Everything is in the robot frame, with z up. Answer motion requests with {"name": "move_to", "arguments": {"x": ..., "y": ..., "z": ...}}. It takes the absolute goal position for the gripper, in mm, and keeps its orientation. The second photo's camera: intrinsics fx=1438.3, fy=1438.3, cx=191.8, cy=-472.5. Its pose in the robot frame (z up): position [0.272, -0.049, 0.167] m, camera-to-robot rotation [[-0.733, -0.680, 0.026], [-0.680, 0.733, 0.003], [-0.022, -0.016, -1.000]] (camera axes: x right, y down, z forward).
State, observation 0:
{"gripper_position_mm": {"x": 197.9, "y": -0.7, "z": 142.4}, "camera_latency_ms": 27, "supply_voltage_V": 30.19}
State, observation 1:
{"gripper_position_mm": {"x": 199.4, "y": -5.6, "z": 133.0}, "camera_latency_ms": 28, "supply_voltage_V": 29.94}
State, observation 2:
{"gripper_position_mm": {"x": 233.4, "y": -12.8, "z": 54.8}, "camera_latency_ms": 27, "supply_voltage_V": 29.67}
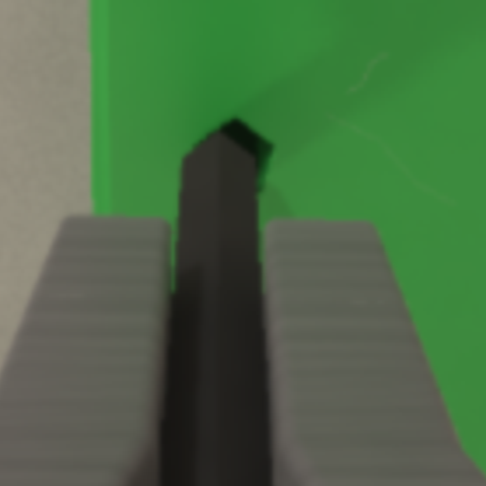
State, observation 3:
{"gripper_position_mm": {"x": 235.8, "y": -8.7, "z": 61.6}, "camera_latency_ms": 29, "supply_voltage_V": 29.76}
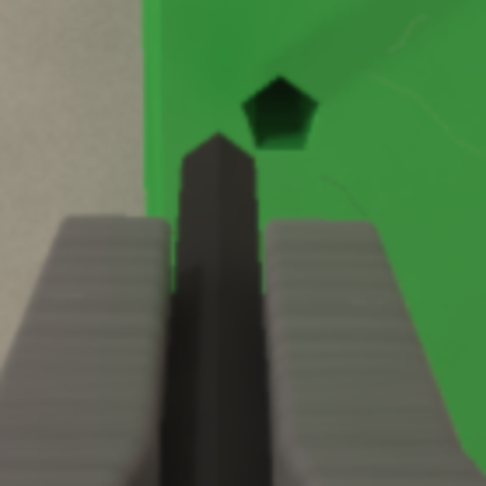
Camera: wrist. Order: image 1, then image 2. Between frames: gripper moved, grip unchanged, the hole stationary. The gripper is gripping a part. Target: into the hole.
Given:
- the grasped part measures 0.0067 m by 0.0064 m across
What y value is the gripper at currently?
-8.7
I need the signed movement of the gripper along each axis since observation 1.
{"x": 36.4, "y": -3.1, "z": -71.4}
